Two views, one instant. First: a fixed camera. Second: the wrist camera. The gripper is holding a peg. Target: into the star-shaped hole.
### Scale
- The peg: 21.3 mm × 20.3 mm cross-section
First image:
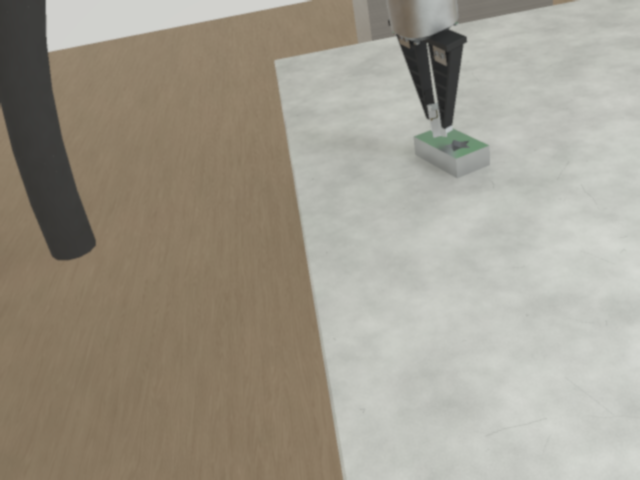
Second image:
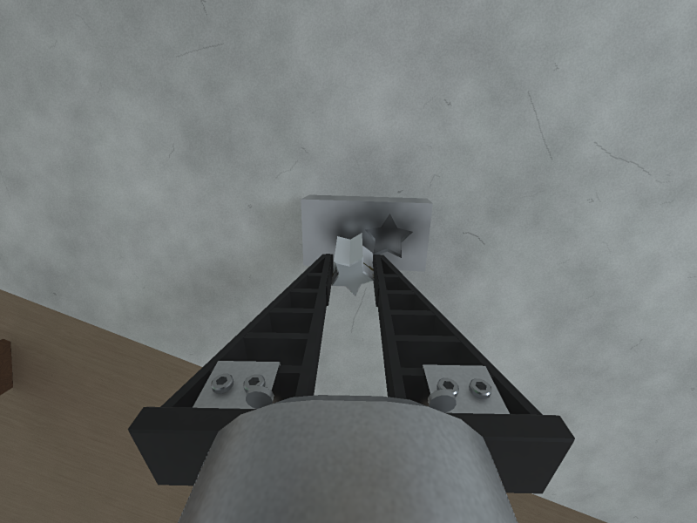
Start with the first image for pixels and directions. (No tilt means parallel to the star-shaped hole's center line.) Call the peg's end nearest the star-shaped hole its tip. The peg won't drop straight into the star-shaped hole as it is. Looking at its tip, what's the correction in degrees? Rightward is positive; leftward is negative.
-3.4°
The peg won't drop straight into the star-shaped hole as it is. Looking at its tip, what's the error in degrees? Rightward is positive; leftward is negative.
+3.4°
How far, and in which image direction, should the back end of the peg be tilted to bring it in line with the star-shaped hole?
3.4° to the right
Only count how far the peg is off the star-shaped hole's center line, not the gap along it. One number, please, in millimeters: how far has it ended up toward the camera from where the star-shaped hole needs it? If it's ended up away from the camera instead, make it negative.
-13.4 mm
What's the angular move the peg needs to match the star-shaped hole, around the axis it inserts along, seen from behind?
26.2 degrees counterclockwise
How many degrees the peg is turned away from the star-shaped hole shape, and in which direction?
26.2° clockwise
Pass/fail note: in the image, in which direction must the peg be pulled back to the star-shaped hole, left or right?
Right
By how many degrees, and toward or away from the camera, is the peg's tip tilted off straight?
8.2 degrees, away from the camera.
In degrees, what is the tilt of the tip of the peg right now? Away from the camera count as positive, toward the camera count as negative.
+8.2°
